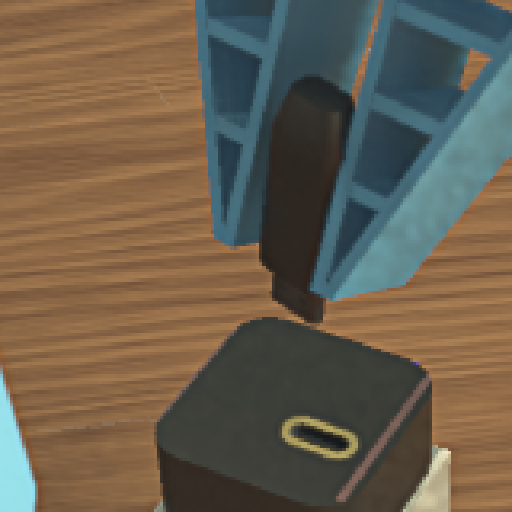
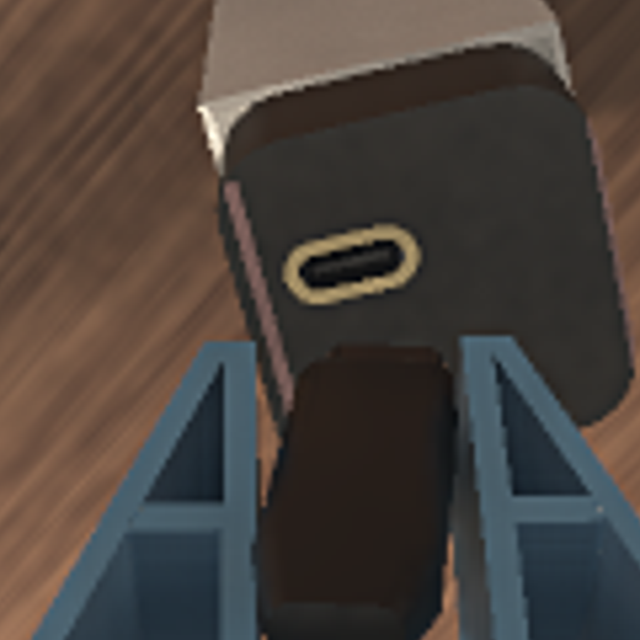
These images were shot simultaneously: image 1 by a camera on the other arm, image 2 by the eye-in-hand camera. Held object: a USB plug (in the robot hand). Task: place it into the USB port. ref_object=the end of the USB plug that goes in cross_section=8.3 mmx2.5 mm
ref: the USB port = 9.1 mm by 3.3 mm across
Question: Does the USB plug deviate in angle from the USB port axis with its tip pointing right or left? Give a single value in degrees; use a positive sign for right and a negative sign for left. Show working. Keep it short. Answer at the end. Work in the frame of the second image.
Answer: Tip at [386, 359]
30 mm back along its center line: [345, 588]
If it were straight, that would be at [417, 576]
The difference has a component of 73.5 px left
At about 17.8 px/mm, that's 73.5 / 17.8 = 4.1 mm
Its tail end leans asin(4.1 / 30) = 8° that way, so its tip points right
So: 8
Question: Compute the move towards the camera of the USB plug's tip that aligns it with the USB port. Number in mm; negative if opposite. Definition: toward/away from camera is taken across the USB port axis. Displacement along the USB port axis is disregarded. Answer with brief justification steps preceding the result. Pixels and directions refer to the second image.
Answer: The second image: tip at [386, 359], USB port at [351, 264]
The first image: tip at [296, 308], USB port at [319, 437]
Let g be the gap along the axis, d the offset away from the second image's camera, and s the offset to the right in the second image
s ≈ 1.7 mm
In the second image it looks 7.0 mm out along the axis: 0.35 g + 0.93 d - 0.02 s = 7.0
In the first image it looks 16.9 mm out along the axis: 0.72 g + 0.56 d + 0.41 s = 16.9
Solving: g = 23.5 mm, d = -1.3 mm
So: -1.3
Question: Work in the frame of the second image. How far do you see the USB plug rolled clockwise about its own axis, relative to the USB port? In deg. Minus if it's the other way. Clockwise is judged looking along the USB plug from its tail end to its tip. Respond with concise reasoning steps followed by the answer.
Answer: Across its tip, its midline runs from [329, 357] to [443, 361]
Matched to the USB port, that would run from [330, 368] to [442, 350]
So it's rolled about 13° clockwise
So: 13
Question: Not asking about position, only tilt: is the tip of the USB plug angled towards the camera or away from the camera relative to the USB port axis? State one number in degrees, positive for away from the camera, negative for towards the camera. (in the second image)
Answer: -1
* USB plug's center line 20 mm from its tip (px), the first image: [310, 191]
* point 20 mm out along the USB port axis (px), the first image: [314, 328]
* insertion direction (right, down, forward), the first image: [-0.01, 0.70, 0.71]
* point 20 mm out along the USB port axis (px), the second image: [363, 360]
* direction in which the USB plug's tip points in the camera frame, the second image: [0.14, -0.49, 0.86]
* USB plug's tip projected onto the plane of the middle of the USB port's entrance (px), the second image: [369, 245]
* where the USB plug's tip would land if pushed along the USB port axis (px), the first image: [303, 439]
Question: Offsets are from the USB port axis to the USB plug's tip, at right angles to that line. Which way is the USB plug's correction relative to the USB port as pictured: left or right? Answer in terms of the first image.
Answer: Right
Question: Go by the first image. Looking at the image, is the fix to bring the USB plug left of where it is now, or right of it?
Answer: The fix is to bring it right.
